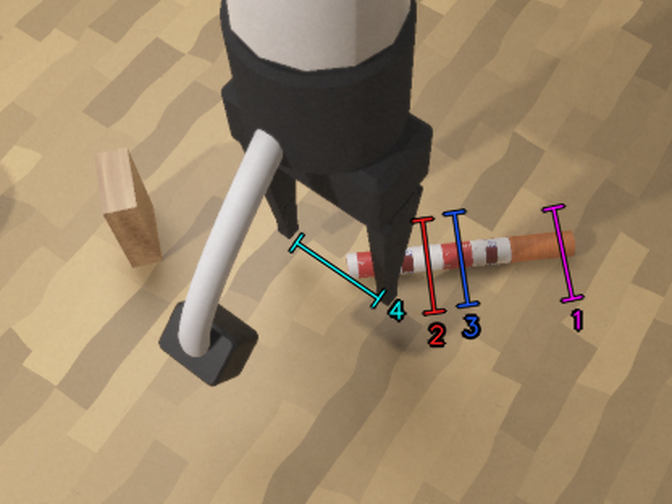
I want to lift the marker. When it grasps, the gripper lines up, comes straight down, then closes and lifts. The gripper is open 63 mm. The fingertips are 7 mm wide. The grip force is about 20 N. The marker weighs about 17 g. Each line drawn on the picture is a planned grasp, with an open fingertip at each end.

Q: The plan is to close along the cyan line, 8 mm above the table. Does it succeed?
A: No
